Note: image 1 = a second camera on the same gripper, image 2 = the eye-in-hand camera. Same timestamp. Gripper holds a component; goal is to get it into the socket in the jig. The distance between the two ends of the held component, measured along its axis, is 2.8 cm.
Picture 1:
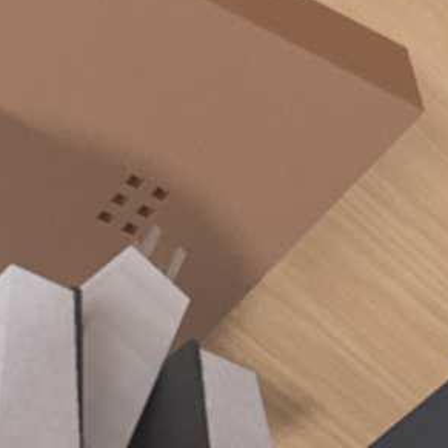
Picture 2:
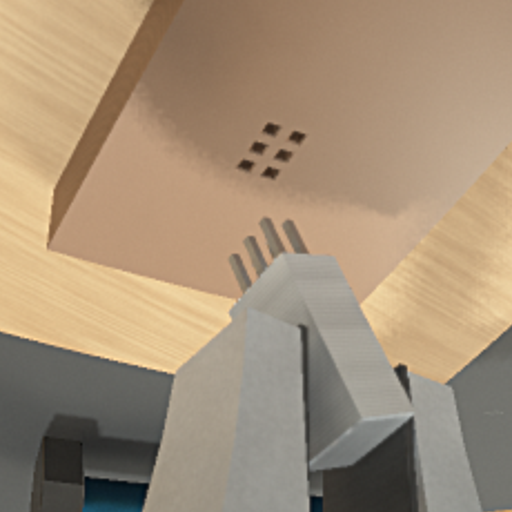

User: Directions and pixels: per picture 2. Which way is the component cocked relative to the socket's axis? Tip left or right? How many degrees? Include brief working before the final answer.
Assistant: Tip at (260, 239)
20 mm back along its center line: (326, 380)
If it were straight, that would be at (271, 383)
The difference has a component of 55.6 px right
At about 9.34 px/mm, that's 55.6 / 9.34 = 6.0 mm
Its back end leans asin(6.0 / 20) = 17° that way, so its tip points left
So: Left, 17°
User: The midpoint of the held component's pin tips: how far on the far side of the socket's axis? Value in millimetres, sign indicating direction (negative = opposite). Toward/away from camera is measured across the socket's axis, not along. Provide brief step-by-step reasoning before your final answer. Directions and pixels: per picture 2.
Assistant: Picture 2: tip at (260, 239), socket at (271, 152)
Picture 1: tip at (148, 256), socket at (132, 207)
Let g be the gap along the axis, d the offset away from picture 2's camera, and s the offset to the right in picture 2
s ≈ -2.2 mm
In picture 2 it looks 10.4 mm out along the axis: 0.72 g + 0.69 d + 0.01 s = 10.4
In picture 1 it looks 5.0 mm out along the axis: 0.72 g - 0.7 d + 0.03 s = 5.0
Solving: g = 10.8 mm, d = 3.9 mm
So: 3.9
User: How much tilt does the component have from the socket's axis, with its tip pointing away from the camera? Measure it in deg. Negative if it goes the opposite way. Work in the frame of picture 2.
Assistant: -7
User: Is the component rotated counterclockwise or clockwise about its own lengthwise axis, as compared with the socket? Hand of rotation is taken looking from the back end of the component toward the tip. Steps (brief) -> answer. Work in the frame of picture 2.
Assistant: Across its tip, its midline runs from (242, 259) to (278, 218)
Matched to the socket, that would run from (245, 259) to (275, 218)
So it's rolled about 7° clockwise
So: Clockwise
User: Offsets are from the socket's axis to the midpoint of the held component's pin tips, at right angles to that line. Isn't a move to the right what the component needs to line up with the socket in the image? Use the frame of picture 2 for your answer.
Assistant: Yes
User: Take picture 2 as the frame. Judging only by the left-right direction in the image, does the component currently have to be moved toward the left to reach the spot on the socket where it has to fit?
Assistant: No
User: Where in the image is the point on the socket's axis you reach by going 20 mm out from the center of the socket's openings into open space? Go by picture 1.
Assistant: (124, 350)
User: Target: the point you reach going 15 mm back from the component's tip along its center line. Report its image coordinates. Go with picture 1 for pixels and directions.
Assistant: (98, 355)
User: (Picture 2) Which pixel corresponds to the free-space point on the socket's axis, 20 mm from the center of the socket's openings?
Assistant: (283, 281)
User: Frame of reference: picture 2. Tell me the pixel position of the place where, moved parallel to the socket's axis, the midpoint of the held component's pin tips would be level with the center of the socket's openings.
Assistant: (255, 173)
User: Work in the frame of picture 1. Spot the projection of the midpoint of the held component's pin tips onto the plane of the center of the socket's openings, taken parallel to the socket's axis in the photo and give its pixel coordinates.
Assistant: (151, 185)
